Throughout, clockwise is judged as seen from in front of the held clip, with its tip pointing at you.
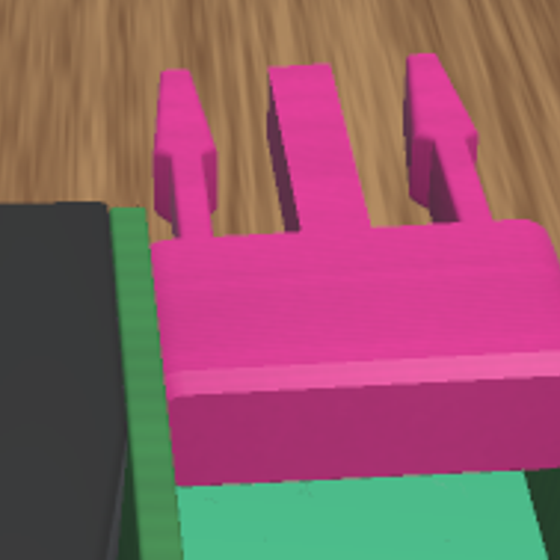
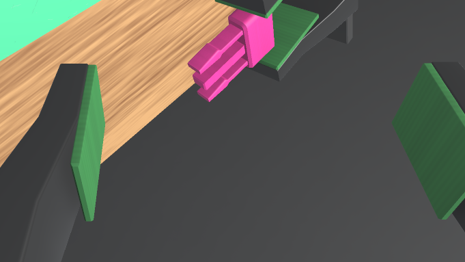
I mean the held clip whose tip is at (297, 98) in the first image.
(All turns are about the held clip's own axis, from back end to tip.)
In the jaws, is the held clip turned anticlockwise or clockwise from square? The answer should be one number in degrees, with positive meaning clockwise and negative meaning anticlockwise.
4.8
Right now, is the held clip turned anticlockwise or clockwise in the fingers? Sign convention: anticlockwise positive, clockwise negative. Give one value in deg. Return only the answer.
-4.8
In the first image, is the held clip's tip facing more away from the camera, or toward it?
Away
